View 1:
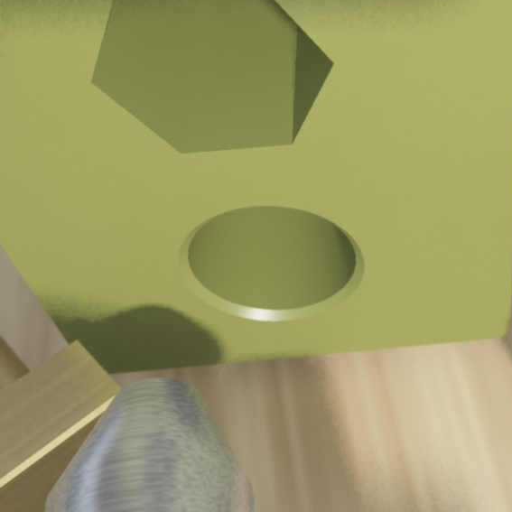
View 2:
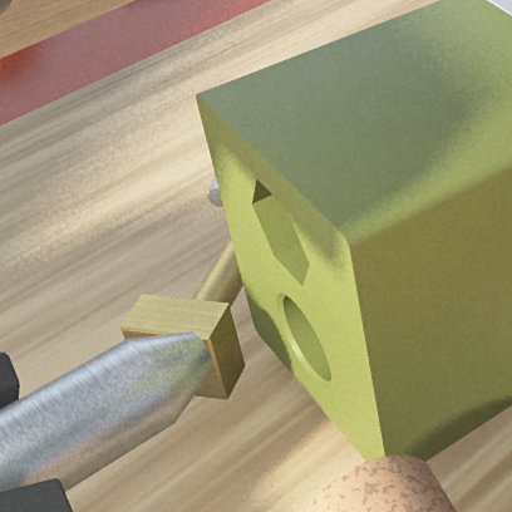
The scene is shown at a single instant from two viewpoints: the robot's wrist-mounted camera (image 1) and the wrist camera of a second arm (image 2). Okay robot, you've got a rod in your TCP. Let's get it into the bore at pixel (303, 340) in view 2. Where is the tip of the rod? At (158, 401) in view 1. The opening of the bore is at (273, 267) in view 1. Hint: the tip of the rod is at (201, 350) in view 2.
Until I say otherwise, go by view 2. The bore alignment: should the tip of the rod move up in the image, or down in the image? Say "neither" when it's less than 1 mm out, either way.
Down
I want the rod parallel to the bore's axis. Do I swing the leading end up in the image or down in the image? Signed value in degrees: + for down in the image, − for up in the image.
4
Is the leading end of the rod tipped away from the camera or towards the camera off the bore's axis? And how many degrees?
Away, 4 deg
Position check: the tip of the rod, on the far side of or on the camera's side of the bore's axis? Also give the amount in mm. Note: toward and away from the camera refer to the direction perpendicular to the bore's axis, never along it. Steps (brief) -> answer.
View 2: leading end at (201, 350), bore at (303, 340)
View 1: leading end at (158, 401), bore at (273, 267)
Let g be the gap along the axis, d the offset away from view 2's camera, and s the offset downward in view 2
s ≈ -8.1 mm
In view 2 it looks 18.5 mm out along the axis: 0.97 g + 0.25 d = 18.5
In view 1 it looks -11.4 mm across the axis (right is positive): -0.52 d + 0.86 s = -11.4
Solving: g = 16.9 mm, d = 8.5 mm
So: Far side, 8.5 mm
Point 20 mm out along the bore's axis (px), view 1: (264, 413)
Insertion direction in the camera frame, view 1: [-0.10, -0.77, 0.64]
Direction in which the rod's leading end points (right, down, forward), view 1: [-0.18, -0.75, 0.63]
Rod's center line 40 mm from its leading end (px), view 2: (6, 466)
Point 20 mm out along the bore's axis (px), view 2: (213, 389)
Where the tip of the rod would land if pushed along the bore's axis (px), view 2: (276, 311)
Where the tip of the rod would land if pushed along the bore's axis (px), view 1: (176, 279)
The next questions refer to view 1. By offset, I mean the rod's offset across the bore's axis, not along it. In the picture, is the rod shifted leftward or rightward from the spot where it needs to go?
It's shifted leftward.
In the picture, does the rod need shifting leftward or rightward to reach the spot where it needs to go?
It needs shifting rightward.
